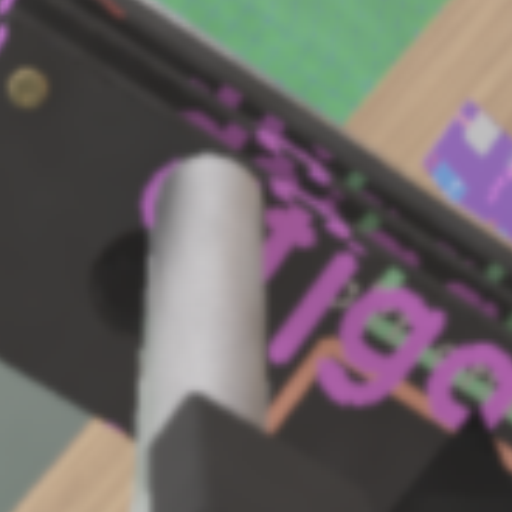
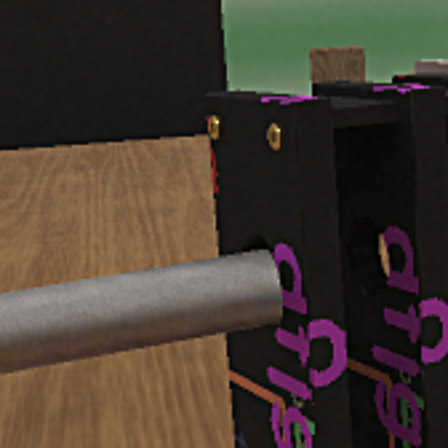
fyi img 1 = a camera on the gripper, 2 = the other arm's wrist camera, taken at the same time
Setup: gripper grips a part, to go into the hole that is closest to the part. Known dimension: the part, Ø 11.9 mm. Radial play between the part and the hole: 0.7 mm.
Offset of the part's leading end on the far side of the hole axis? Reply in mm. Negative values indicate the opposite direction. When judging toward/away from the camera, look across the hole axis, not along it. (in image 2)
-12
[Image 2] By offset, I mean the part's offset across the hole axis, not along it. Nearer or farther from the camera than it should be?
nearer
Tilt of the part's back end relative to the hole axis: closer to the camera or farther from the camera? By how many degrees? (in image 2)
farther, 10 deg
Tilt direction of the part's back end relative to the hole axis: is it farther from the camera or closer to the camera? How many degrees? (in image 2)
farther, 10 deg
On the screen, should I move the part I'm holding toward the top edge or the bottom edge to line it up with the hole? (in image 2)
top
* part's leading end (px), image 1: [208, 205]
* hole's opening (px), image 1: [152, 286]
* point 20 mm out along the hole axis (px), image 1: [157, 351]
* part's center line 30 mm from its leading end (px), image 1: [204, 348]
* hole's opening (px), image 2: [260, 276]
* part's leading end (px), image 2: [271, 286]
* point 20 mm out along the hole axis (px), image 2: [148, 294]
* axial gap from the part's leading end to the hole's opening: 4 mm
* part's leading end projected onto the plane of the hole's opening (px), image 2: [292, 282]
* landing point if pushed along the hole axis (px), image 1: [206, 195]
